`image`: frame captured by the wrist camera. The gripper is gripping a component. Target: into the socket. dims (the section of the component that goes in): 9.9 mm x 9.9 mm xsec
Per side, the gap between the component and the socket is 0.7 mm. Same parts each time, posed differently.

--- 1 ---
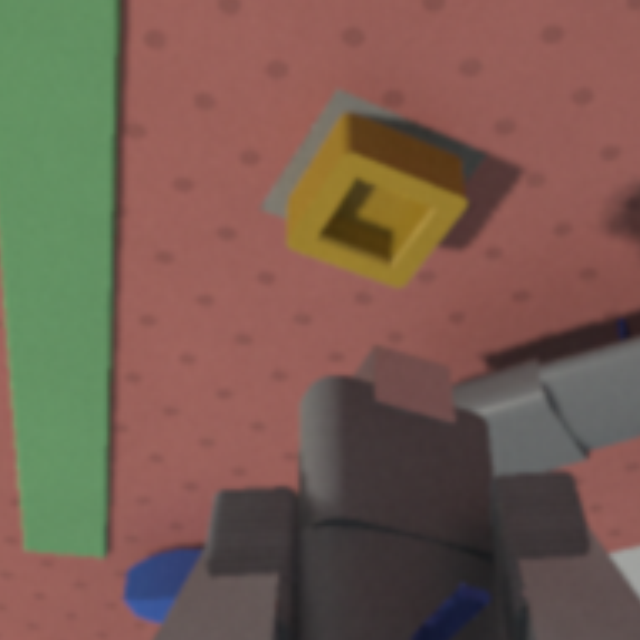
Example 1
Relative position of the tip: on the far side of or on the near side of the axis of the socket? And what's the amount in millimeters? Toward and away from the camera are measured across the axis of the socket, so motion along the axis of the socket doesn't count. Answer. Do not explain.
Near side, 1.6 mm

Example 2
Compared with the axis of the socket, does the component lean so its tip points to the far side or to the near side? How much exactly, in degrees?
0.0°

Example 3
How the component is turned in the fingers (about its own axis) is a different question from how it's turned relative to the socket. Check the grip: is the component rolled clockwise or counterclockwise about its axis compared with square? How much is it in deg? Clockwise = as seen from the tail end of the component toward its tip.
Clockwise, 28.0°

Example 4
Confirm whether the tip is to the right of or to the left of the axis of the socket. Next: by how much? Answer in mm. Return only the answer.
Right, 1.2 mm

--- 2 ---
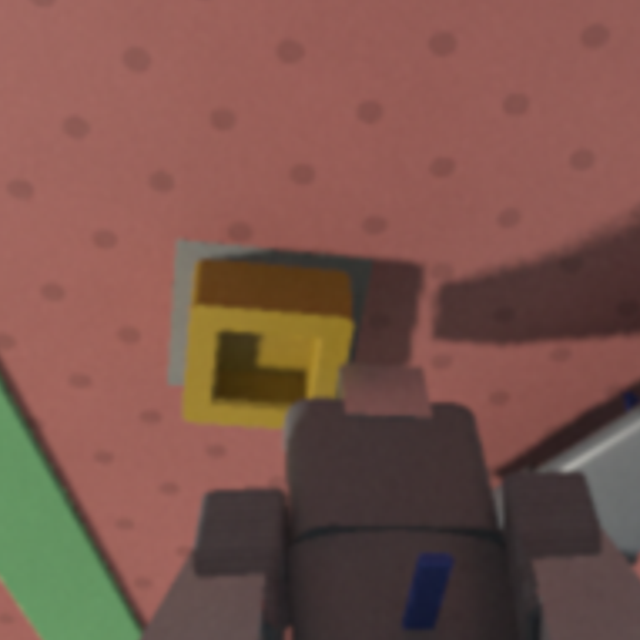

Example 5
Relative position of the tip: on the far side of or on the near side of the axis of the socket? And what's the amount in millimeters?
Far side, 1.5 mm

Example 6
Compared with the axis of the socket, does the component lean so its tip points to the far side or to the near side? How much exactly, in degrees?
Far side, 0.9°

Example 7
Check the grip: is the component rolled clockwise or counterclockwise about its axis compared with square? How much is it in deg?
Clockwise, 10.9°

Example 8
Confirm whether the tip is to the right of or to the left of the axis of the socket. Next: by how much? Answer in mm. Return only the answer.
Right, 13.3 mm

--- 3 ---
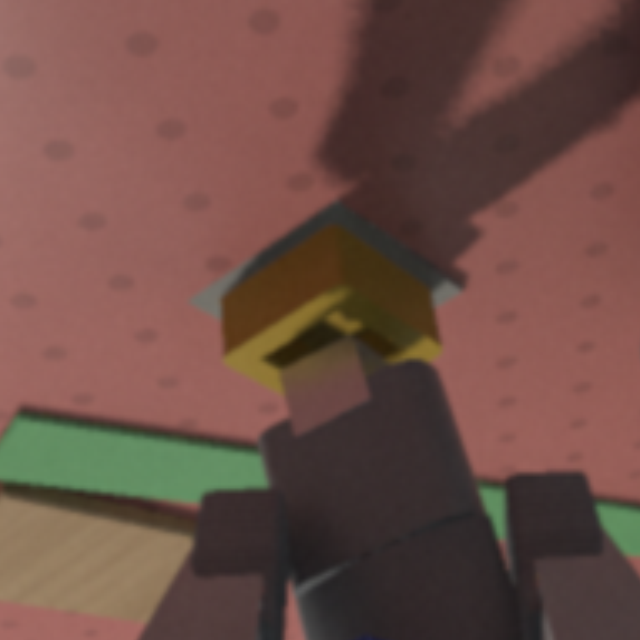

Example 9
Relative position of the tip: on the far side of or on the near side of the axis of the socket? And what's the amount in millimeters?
Far side, 0.5 mm

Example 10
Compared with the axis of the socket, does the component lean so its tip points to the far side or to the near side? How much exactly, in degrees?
Near side, 4.8°

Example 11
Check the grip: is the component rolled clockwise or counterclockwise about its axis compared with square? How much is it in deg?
Counterclockwise, 27.0°

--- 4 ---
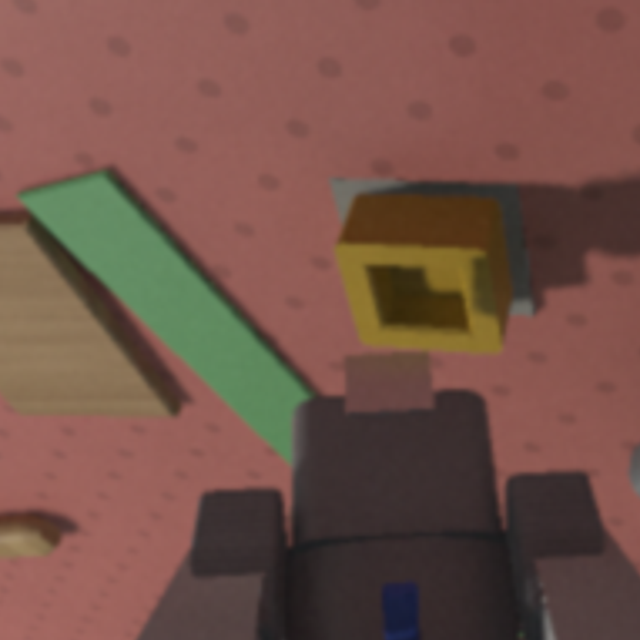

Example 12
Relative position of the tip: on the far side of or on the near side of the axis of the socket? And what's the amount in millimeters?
Far side, 1.4 mm

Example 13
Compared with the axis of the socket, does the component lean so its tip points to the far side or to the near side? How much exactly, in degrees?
Far side, 6.3°

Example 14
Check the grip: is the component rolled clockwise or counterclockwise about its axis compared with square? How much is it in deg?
0.0°

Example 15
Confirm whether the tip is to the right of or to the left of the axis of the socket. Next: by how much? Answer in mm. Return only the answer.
Left, 1.1 mm

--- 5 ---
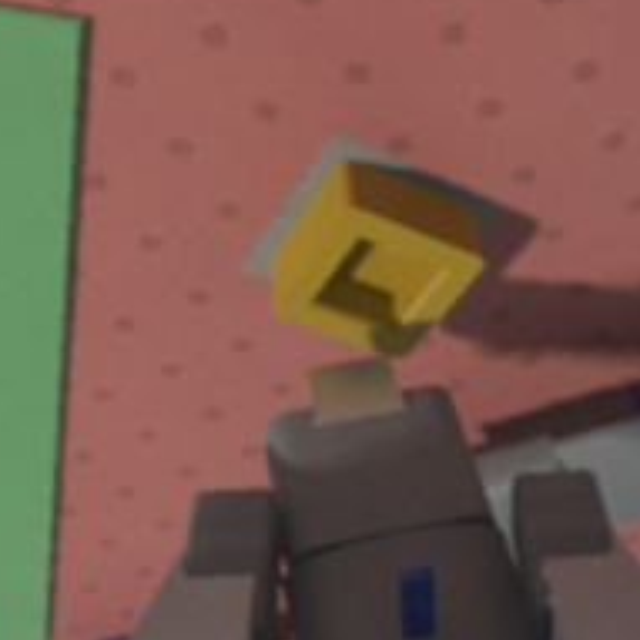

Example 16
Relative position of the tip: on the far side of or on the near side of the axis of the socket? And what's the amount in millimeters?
Far side, 8.6 mm

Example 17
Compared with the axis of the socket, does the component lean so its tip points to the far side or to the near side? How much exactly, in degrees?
Far side, 1.7°

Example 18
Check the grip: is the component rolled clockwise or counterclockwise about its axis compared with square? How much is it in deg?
Counterclockwise, 0.2°

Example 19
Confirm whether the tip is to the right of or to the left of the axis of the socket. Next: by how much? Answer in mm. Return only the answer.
Left, 4.9 mm
